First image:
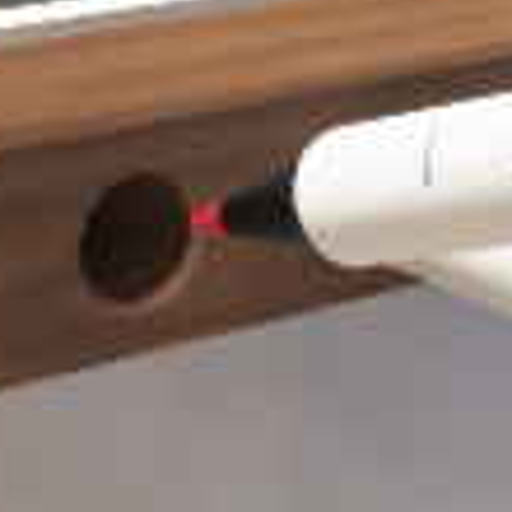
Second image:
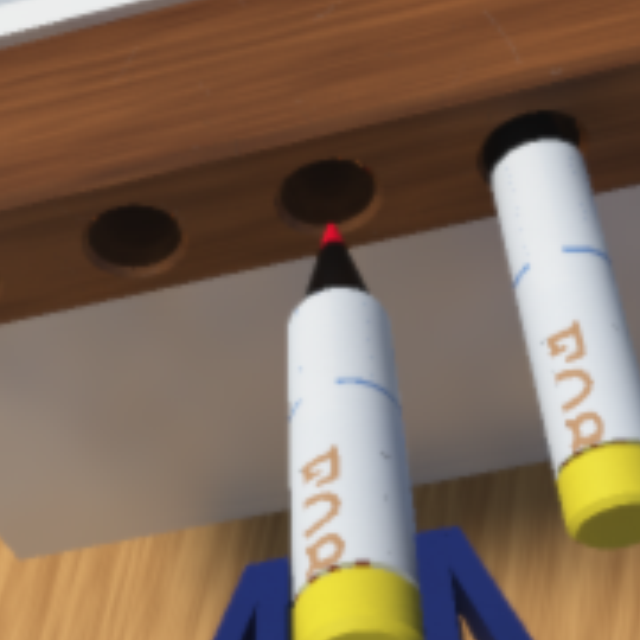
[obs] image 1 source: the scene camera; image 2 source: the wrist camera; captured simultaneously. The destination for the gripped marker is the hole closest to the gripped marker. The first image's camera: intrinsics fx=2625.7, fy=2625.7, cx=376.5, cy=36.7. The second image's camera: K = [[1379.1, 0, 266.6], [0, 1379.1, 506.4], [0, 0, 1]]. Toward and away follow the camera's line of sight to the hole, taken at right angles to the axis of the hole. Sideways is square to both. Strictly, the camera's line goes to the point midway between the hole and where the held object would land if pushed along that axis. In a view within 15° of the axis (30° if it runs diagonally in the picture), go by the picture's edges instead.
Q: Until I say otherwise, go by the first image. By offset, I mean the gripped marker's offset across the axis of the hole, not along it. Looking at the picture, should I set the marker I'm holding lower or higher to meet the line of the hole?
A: lower

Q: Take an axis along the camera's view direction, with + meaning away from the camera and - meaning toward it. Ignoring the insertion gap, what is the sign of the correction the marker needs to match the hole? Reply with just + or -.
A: +

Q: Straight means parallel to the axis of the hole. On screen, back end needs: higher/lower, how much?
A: Lower, 17°

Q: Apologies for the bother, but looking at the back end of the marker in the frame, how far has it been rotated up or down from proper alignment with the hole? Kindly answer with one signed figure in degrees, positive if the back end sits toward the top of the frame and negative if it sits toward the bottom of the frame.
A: +17°

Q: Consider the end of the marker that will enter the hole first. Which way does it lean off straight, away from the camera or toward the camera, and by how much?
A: Away from the camera, 10°
